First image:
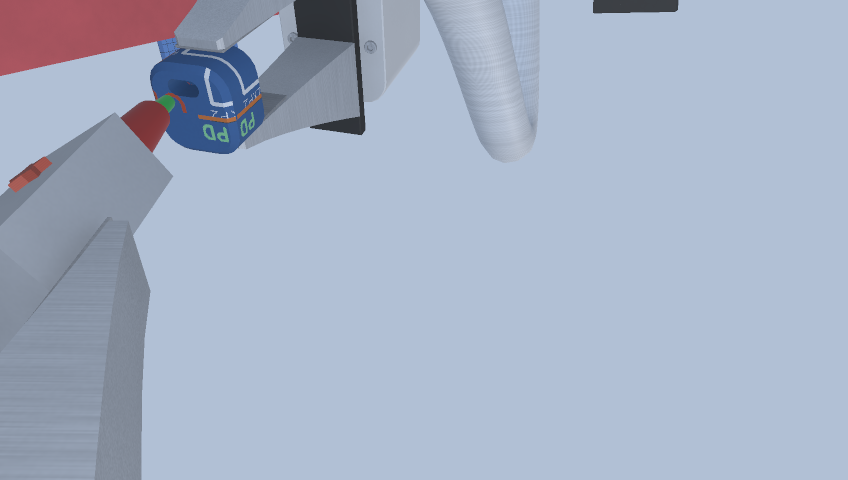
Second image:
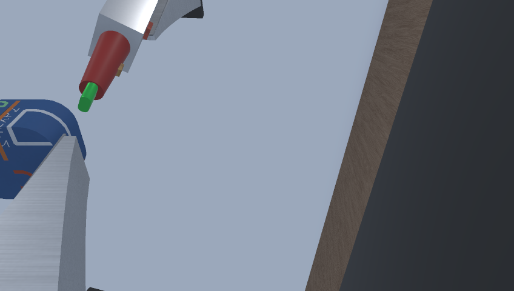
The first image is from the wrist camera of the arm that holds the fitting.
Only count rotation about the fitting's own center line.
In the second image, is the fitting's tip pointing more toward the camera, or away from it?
toward
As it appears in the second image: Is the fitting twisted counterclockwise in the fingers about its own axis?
no
